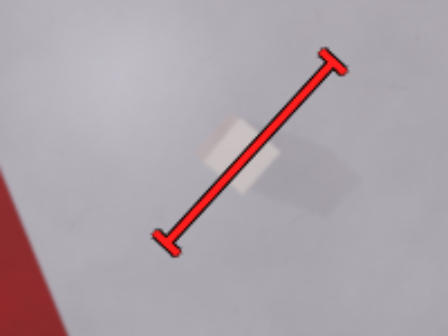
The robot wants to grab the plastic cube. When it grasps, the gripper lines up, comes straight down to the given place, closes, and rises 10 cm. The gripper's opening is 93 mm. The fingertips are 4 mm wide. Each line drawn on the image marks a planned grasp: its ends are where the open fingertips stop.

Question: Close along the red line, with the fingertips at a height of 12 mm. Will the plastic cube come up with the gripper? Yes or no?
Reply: Yes
